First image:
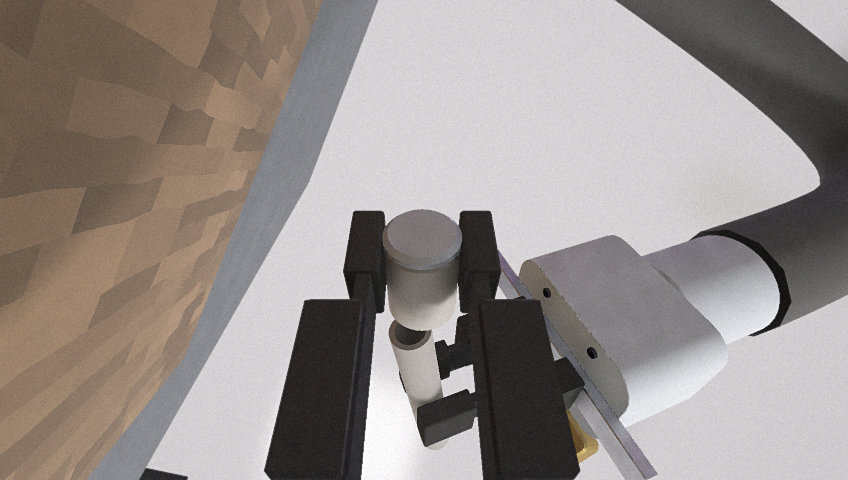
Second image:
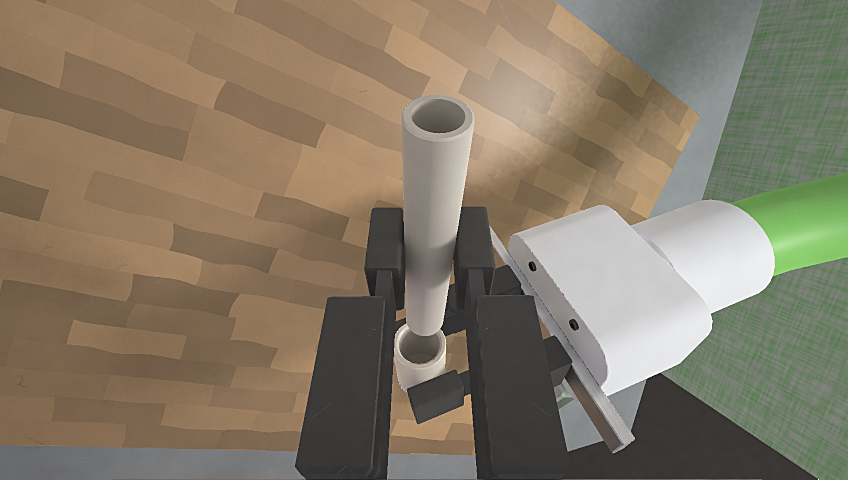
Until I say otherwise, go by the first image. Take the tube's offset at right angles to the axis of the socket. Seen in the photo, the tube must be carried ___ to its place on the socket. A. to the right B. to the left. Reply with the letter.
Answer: A
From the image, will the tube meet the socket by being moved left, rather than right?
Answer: No
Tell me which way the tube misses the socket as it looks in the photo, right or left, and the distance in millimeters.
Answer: Left, 4 millimeters
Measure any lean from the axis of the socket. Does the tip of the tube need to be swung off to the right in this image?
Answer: Yes.
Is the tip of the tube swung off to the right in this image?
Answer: No.
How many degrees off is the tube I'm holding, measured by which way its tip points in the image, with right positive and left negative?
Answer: -6°
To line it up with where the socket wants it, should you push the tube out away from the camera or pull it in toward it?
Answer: Push out
